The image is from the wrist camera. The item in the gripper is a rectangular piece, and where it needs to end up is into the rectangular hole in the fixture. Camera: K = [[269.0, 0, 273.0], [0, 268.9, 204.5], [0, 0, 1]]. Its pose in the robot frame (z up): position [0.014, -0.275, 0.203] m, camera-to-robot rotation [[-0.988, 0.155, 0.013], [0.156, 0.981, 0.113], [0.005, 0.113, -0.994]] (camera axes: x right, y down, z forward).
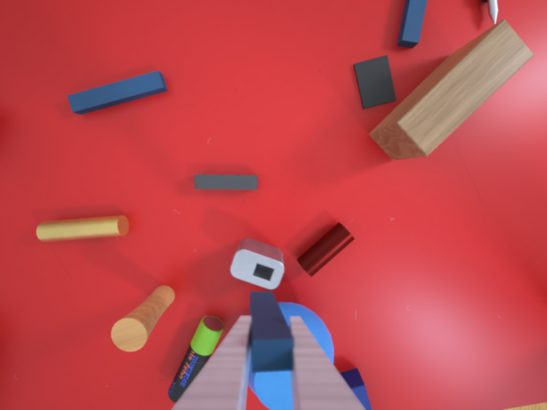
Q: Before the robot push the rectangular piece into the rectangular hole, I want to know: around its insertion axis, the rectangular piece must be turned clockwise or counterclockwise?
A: Clockwise
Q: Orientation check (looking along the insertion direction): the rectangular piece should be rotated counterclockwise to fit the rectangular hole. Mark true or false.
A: False
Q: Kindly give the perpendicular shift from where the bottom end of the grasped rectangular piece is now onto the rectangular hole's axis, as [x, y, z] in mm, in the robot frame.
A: [-0.1, -0.1, 0.0]
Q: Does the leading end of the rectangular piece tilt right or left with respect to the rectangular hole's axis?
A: Left
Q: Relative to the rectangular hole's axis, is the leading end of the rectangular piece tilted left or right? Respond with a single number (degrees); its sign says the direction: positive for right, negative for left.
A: -4
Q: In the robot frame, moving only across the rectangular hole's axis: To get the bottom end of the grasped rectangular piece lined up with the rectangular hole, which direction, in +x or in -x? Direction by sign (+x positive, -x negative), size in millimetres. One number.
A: -0.1
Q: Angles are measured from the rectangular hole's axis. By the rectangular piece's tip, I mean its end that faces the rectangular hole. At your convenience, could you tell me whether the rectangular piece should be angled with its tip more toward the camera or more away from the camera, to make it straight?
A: Toward
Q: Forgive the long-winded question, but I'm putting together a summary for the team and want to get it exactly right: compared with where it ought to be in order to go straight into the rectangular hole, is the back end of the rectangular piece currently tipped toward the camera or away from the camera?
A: Toward
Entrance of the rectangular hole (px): (263, 272)
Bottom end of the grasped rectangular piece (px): (260, 299)
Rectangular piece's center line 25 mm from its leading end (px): (264, 313)
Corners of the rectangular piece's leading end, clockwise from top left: (249, 291), (272, 291), (272, 307), (249, 308)
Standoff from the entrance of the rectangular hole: 38.0 mm
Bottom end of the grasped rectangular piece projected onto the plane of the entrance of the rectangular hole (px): (263, 272)
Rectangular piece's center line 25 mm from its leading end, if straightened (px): (258, 326)
